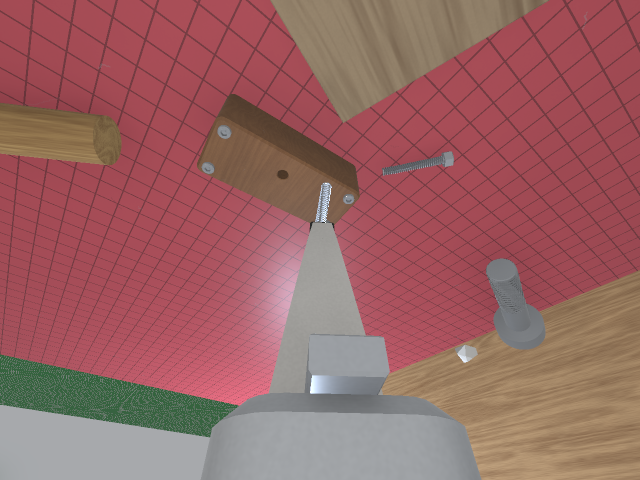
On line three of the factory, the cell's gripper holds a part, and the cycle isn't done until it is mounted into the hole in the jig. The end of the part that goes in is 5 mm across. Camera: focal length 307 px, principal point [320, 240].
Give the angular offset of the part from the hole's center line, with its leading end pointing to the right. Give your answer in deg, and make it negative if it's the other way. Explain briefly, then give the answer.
Leading end at [326, 185]
20 mm back along its center line: [321, 216]
If it were straight, that would be at [327, 211]
The difference has a component of 5.1 px to the left
At about 2.17 px/mm, that's 5.1 / 2.17 = 2.4 mm
Its back end leans asin(2.4 / 20) = 7° that way, so its leading end points to the right
Answer: +7
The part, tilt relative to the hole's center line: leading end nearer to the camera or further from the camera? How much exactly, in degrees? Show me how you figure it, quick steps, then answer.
If it were straight, the part would be seen about 35° from end-on
It's seen about 45° from end-on
Its back end leans 45 - 35 = 10° further from the camera, so its leading end points nearer to the camera
Answer: 10 degrees nearer
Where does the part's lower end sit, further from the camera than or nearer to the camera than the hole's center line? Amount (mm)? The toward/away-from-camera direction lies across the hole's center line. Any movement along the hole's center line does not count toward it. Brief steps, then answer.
Leading end at [326, 185], hole at [282, 174]
Gap along the axis ≈ 3.9 mm
Pushed straight in, it lands at [326, 180]
Its miss has a component of 2.9 px further from the camera
Scale that way ≈ 1.67 px/mm
Offset = 2.9 / 1.67 = 1.7 mm
Answer: 1.7 mm further
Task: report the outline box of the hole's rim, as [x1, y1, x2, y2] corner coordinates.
[277, 170, 288, 179]
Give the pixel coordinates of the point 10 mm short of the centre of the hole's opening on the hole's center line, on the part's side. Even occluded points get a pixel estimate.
[281, 186]
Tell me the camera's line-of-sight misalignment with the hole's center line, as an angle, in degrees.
34
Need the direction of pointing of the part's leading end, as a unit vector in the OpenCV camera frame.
[0.13, -0.81, 0.57]
